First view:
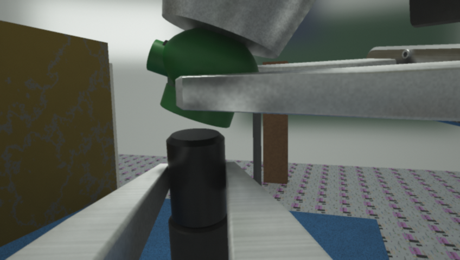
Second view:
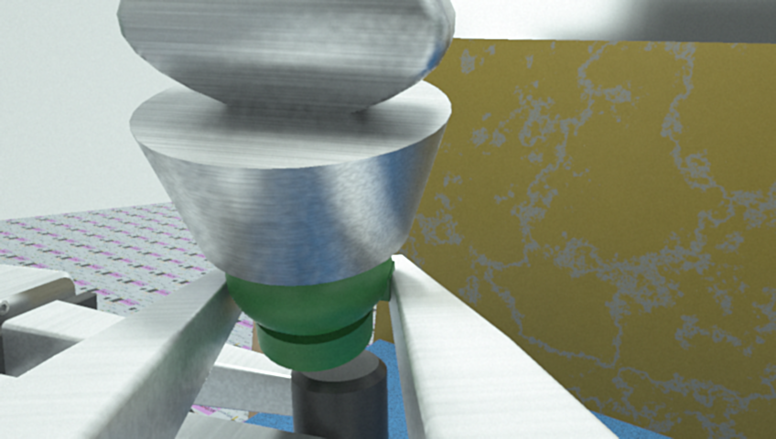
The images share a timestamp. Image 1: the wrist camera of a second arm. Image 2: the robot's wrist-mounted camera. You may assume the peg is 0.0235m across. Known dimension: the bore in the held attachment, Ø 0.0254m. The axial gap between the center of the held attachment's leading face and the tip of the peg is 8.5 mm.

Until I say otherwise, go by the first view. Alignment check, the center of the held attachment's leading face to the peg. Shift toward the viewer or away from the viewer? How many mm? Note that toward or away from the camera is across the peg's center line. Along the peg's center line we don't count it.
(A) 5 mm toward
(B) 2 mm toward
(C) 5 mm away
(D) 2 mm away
C
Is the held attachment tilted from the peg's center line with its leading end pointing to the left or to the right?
left
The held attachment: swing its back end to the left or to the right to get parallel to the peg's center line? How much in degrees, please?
left, 20.6 degrees
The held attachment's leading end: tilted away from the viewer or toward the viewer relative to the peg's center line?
toward
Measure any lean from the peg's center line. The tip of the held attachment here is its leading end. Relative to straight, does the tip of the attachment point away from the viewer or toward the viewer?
toward
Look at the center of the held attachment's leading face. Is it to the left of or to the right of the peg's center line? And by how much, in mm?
0 mm
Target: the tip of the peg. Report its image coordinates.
(195, 133)
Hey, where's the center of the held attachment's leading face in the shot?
(195, 115)
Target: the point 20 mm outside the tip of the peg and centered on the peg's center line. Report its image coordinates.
(192, 84)
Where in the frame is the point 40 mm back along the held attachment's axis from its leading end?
(229, 12)
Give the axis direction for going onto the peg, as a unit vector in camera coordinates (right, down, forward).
[0.02, 0.97, 0.24]
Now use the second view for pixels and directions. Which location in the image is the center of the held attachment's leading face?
(316, 329)
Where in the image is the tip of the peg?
(338, 362)
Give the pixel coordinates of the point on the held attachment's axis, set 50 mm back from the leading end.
(299, 134)
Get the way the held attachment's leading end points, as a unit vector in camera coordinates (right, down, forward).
[0.00, 0.86, 0.51]
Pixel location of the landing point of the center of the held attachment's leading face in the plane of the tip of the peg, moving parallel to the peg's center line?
(317, 362)
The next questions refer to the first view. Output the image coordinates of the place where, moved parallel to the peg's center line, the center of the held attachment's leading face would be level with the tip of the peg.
(196, 137)
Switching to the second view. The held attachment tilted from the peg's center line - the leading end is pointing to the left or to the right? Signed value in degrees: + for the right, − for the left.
+1.5
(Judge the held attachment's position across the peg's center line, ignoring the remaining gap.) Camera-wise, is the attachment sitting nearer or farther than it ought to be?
farther
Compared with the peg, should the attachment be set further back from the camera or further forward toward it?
Further forward
